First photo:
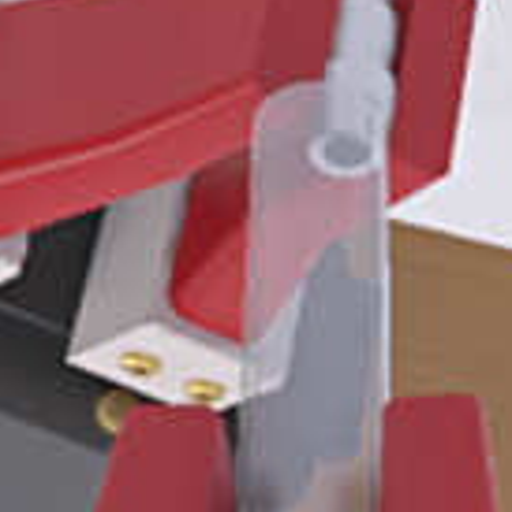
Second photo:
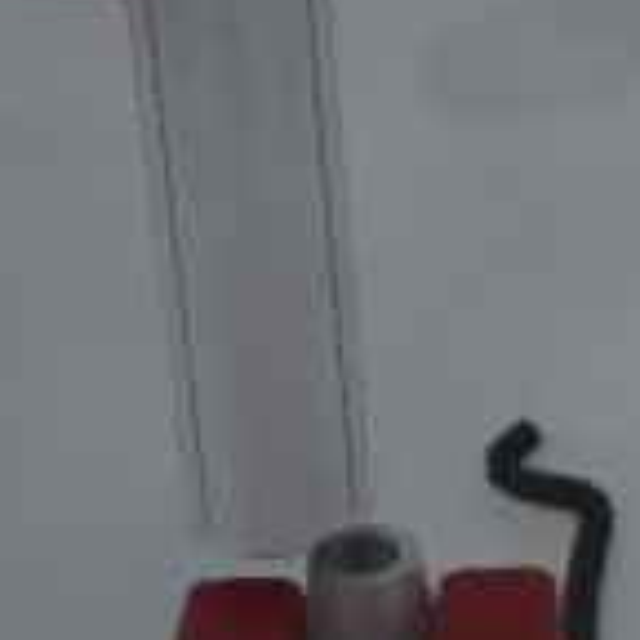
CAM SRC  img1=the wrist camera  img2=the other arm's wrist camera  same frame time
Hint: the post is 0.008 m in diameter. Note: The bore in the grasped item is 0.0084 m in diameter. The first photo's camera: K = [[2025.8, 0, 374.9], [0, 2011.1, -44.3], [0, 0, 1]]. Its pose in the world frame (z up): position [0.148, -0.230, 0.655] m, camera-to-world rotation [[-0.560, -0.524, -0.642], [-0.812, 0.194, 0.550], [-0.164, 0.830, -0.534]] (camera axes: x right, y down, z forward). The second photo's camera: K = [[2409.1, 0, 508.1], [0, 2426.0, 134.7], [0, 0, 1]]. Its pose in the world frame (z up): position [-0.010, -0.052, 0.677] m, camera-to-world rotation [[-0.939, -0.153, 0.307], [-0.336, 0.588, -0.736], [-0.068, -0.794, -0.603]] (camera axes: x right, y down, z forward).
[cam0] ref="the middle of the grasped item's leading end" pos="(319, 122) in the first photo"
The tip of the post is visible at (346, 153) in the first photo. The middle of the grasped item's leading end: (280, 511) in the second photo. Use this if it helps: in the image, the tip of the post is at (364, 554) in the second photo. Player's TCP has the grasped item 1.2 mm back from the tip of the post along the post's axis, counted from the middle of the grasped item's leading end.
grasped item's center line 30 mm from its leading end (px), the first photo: (314, 451)
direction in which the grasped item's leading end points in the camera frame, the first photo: [-0.01, -0.71, 0.70]
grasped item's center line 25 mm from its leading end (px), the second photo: (237, 90)
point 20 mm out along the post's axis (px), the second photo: (328, 222)
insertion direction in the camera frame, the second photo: [0.07, 0.92, 0.39]
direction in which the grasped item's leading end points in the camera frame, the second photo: [0.05, 0.93, 0.37]
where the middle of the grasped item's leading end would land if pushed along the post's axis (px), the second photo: (282, 529)
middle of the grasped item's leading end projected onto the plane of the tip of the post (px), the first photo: (320, 111)
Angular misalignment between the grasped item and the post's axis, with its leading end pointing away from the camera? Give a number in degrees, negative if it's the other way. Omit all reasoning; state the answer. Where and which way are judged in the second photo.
-1
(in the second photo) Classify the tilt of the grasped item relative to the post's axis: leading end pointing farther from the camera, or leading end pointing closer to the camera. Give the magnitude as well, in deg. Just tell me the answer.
closer, 1 degree
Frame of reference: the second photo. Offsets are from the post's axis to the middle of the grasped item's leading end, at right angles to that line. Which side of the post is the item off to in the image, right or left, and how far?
Left, 4 mm
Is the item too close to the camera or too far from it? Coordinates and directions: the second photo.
Too far
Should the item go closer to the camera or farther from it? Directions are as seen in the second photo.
Closer
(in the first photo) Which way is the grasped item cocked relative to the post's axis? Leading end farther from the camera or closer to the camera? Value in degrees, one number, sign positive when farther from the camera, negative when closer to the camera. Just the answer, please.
0
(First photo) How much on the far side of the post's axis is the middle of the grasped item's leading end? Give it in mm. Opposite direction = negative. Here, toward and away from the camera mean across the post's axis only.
-5
